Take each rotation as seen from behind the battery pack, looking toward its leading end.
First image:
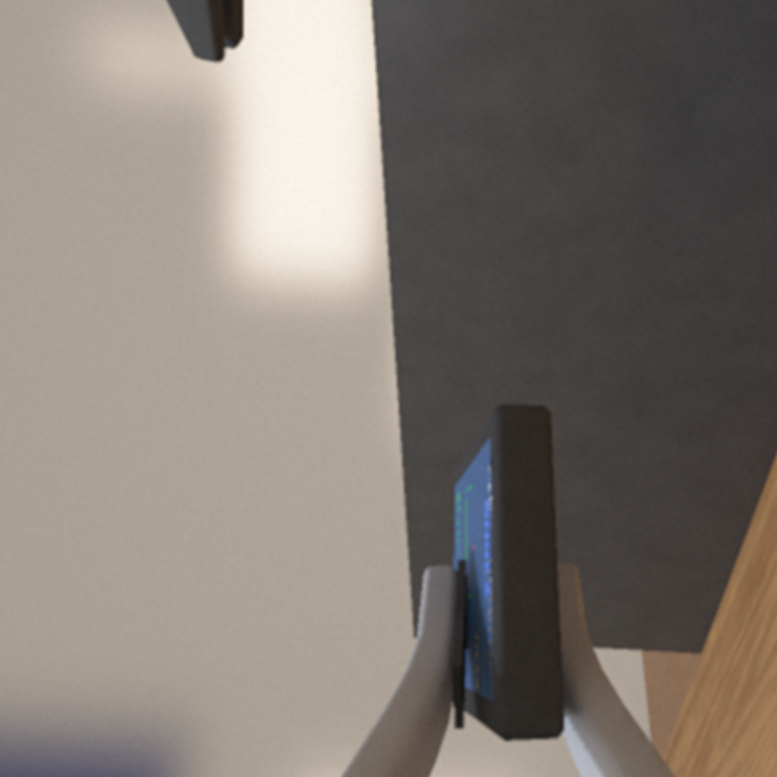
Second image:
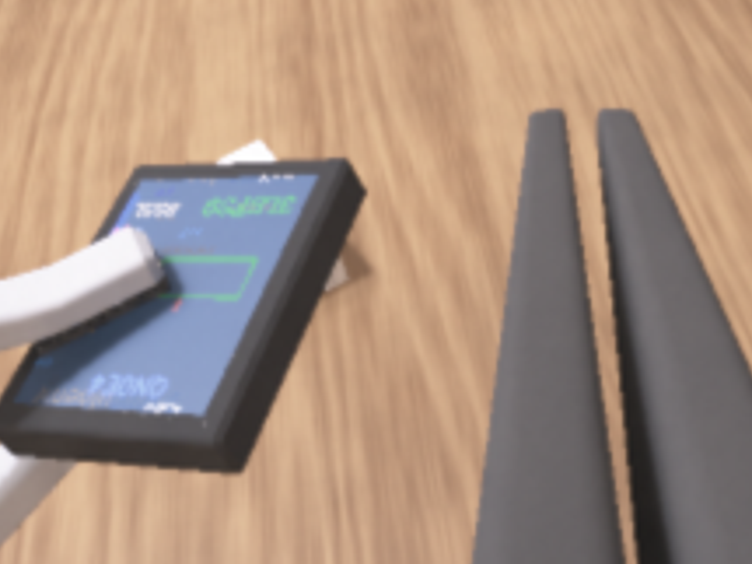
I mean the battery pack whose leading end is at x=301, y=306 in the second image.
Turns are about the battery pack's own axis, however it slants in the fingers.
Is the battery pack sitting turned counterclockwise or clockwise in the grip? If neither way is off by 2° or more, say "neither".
clockwise
